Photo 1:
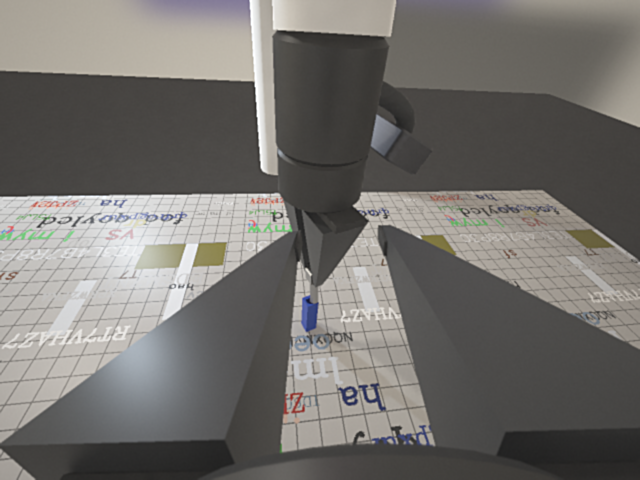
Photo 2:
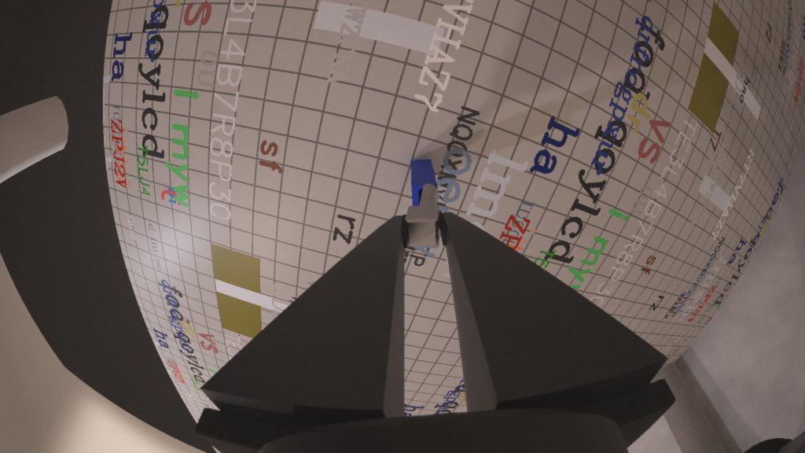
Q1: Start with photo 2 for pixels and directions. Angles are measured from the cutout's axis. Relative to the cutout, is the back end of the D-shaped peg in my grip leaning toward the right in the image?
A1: No
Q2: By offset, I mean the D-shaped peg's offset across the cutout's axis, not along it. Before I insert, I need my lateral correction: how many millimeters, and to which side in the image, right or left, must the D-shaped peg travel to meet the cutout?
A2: 2.4 mm, left
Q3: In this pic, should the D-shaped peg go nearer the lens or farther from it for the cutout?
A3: Farther
